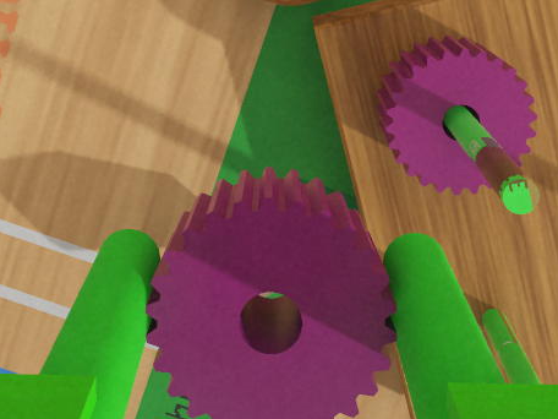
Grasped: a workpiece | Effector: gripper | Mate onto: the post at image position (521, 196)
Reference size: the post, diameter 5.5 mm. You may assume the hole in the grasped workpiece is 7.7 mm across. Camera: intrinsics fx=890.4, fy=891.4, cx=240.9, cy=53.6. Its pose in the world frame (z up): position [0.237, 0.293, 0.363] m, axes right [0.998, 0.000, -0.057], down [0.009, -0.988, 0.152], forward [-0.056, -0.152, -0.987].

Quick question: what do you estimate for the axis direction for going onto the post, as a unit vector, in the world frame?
[0.00, 0.00, -1.00]
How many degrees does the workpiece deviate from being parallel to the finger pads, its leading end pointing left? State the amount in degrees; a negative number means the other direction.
0
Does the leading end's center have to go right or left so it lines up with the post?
Right
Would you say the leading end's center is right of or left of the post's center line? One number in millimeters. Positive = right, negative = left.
-38.6
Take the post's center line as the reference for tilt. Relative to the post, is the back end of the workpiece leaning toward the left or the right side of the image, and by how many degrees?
Toward the right side, 3 degrees
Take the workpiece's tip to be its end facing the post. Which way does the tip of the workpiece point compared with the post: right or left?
Left
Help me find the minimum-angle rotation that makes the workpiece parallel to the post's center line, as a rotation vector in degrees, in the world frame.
[6, -1, 0]
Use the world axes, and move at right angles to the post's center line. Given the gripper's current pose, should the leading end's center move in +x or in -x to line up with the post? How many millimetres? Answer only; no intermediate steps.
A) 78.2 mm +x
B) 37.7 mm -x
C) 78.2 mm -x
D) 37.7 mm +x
D
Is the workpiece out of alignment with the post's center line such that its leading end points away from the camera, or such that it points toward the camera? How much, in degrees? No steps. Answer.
Away, 5 deg
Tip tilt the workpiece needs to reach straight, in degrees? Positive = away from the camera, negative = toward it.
-5°
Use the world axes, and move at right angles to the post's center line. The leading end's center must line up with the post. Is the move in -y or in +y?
+y
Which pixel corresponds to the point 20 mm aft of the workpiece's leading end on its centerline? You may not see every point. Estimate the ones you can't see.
(270, 319)
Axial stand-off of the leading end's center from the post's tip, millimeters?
9.0 mm
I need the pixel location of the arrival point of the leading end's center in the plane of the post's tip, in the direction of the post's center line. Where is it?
(272, 249)
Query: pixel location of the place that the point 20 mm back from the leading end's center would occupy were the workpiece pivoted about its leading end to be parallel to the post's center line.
(267, 335)
